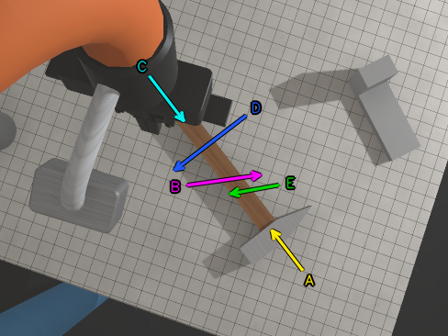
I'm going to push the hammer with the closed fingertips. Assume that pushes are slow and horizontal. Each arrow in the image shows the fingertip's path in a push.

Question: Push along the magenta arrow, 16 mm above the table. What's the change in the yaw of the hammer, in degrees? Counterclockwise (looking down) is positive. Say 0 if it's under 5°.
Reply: -35

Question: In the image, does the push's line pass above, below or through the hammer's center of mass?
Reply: Above it

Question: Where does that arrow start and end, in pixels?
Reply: From (187, 185) to (259, 174)
